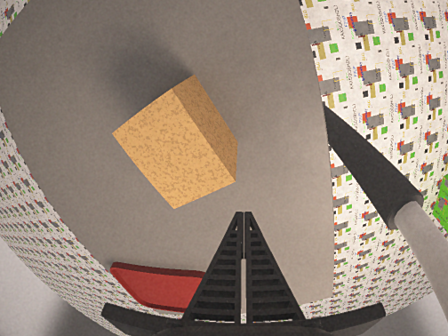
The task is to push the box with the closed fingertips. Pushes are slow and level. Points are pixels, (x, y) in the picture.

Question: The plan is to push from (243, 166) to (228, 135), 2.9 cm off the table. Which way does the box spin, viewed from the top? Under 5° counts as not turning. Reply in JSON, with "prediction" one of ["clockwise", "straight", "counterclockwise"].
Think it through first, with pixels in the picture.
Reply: In the picture, it goes mostly up.
The center of mass is at (182, 138). Projected to the push's height, it's at (186, 133).
The push's line passes right of the center of mass.
Pushing up, right of the center of mass, turns it counterclockwise.
Answer: {"prediction": "counterclockwise"}
